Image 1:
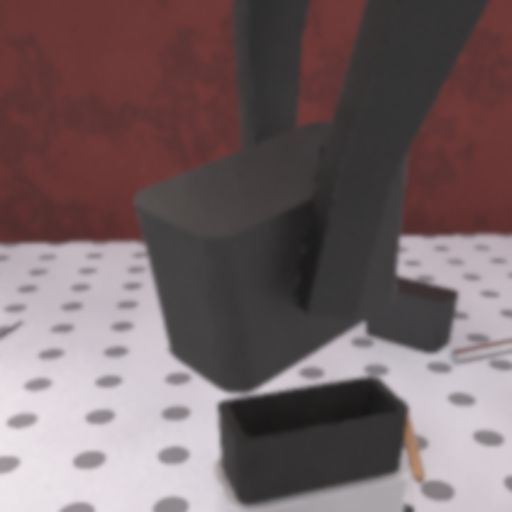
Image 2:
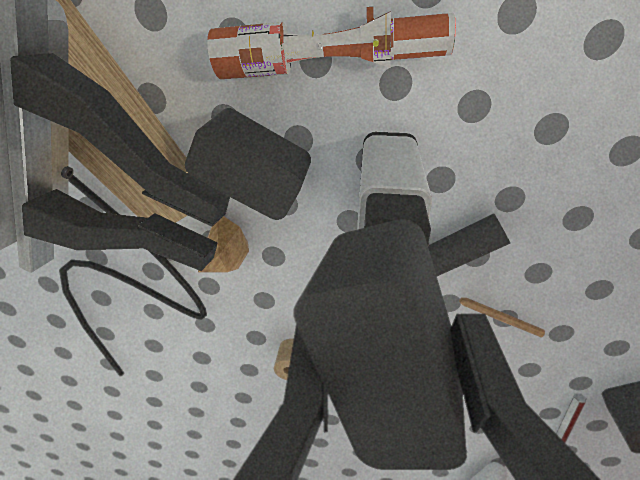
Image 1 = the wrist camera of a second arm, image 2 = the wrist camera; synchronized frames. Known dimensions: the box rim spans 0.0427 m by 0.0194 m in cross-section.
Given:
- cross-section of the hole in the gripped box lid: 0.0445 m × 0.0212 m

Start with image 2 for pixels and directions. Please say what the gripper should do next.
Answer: Swing the gripped box lid's tail end 8 deg right and 9 deg farther from the camera, pivoting on its leading end. Turn it 23 deg clockwise, as seen from its tail end. Shift the gripped box lid 1.2 mm left and 6.8 mm farther from the camera. Then push it straight on.

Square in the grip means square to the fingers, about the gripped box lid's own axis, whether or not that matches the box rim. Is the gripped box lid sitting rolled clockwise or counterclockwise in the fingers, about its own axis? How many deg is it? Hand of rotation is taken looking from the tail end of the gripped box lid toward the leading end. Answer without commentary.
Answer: counterclockwise, 21 deg

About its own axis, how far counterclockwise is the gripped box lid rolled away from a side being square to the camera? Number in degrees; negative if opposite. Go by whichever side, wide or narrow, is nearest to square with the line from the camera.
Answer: 25
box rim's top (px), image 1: [313, 406]
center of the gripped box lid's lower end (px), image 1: [286, 322]
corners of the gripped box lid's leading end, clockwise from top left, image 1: [159, 348], [324, 259], [405, 297], [237, 403]
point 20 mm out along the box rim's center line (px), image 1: [316, 324]
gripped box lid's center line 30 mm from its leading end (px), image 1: [277, 171]
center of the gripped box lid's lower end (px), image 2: [397, 305]
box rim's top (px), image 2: [391, 277]
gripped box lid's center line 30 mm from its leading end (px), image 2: [382, 387]
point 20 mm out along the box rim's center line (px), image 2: [393, 320]
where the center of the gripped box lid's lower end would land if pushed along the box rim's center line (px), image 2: [394, 259]
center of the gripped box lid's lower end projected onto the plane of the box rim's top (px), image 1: [285, 410]
